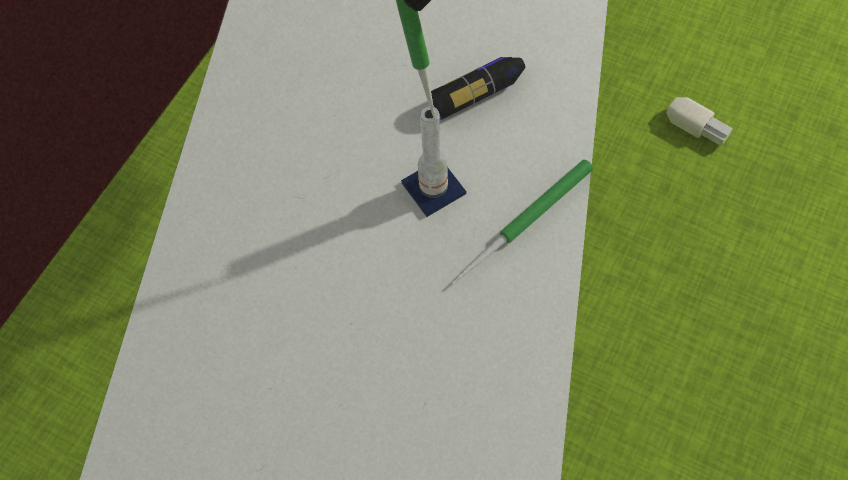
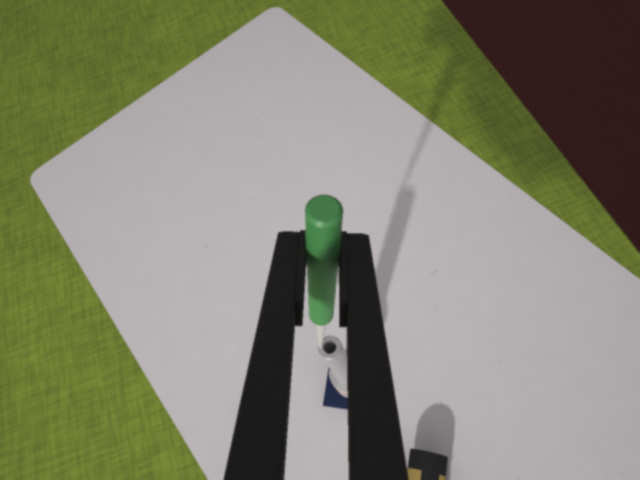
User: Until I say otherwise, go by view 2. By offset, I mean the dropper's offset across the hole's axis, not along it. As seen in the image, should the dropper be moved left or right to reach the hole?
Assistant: Right
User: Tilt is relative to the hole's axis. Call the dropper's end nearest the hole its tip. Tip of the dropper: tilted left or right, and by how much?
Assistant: Left by 10°
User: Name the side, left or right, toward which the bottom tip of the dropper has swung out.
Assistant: left
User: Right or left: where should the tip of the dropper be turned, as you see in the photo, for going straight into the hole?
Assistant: right
